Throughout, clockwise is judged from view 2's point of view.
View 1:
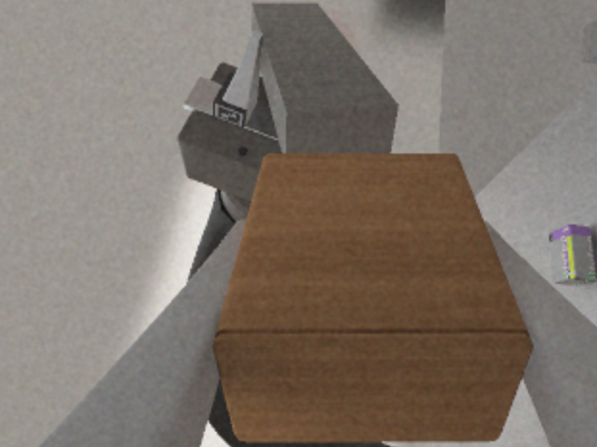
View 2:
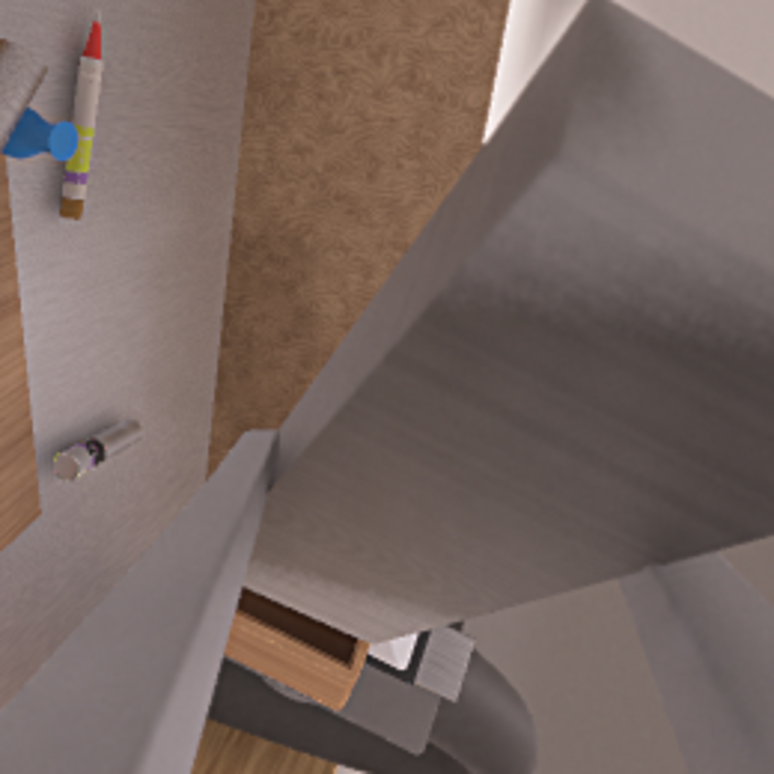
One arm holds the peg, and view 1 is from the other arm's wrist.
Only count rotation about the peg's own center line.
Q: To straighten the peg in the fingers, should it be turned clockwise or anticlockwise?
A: anticlockwise
